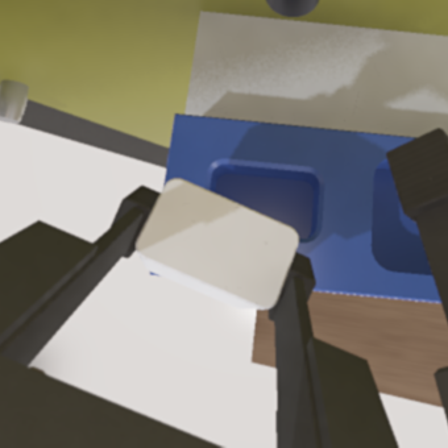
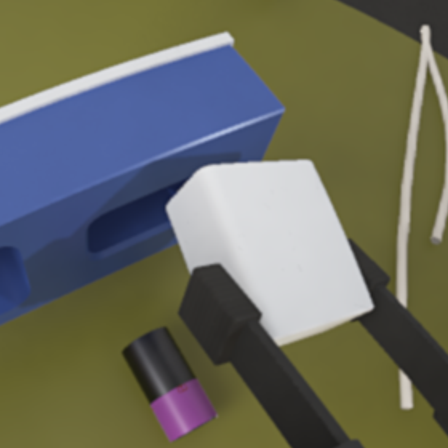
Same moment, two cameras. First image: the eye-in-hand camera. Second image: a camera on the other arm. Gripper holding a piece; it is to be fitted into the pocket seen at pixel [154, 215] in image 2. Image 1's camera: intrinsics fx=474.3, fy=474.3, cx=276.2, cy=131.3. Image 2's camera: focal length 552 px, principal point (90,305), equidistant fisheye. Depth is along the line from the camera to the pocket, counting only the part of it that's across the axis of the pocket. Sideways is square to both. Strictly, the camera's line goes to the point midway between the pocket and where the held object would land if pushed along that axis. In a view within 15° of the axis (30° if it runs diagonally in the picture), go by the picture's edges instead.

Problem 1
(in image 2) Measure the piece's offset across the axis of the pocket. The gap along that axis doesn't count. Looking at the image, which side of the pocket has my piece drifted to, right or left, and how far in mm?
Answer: Right, 29.3 mm

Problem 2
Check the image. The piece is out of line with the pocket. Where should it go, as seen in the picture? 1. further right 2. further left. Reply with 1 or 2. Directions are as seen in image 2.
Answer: 2

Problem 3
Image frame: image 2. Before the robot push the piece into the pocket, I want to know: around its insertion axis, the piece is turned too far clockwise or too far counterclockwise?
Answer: Too far clockwise

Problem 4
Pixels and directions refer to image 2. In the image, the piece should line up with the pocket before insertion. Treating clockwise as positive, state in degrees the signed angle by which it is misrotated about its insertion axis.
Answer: +17°

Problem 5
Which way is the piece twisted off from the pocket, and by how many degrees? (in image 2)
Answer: Clockwise, 17°

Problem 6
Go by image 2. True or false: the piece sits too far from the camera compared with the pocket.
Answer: False

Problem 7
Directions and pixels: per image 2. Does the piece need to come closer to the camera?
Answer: No.

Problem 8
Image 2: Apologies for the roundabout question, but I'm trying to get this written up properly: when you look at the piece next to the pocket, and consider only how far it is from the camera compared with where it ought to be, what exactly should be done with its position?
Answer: Move it farther from the camera

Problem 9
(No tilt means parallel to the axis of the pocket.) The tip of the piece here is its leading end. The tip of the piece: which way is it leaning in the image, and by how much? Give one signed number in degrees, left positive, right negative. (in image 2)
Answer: -11°
